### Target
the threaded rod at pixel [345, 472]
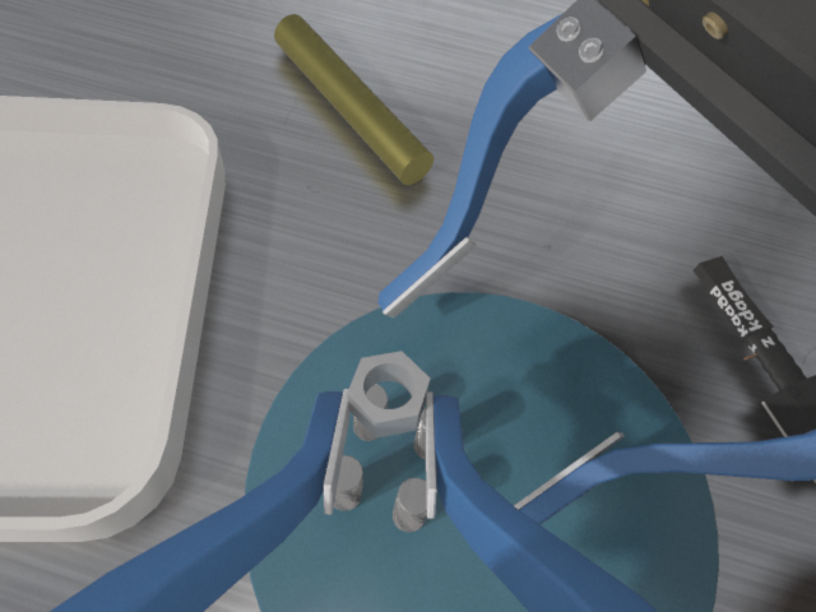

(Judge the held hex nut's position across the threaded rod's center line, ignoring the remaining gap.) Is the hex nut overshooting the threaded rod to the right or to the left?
right
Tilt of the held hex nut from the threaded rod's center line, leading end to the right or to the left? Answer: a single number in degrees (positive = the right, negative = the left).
+2
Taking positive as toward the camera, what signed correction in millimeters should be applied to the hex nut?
+6.1 mm
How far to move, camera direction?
6.1 mm toward the camera.
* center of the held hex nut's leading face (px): (388, 402)
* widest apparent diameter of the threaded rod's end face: 36 px
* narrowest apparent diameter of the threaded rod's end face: 35 px
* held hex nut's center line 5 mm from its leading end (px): (388, 390)
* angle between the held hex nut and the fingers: 57°
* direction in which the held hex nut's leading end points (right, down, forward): [-0.03, 0.56, 0.83]
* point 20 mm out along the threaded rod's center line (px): (344, 442)
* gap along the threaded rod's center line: 26.0 mm
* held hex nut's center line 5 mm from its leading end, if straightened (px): (389, 392)
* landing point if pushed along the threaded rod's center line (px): (381, 447)
